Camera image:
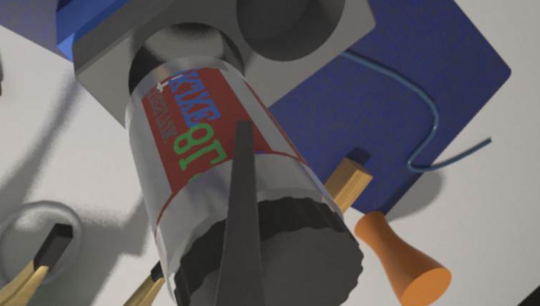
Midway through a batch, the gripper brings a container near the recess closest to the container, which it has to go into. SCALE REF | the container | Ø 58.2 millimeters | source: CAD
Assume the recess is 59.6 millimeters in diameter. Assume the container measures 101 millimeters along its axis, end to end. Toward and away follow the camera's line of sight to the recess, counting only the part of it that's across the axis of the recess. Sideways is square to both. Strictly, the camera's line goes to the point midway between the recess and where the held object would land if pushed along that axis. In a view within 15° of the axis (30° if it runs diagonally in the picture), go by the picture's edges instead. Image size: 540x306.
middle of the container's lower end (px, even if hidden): [190, 114]
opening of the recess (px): [189, 82]
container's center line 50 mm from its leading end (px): [224, 184]
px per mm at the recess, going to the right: 2.0
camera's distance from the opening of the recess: 23.1 cm
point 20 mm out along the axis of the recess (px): [199, 98]
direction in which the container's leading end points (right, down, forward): [-0.34, -0.59, 0.73]
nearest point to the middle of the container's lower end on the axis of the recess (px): [204, 106]
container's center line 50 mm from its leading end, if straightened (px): [224, 174]
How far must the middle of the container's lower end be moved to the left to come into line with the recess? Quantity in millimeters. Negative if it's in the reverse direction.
-7.0
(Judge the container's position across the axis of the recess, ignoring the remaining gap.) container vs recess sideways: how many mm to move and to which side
7.0 mm, right
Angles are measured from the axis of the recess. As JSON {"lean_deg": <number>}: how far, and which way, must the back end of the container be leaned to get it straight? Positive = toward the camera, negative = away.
{"lean_deg": 5}
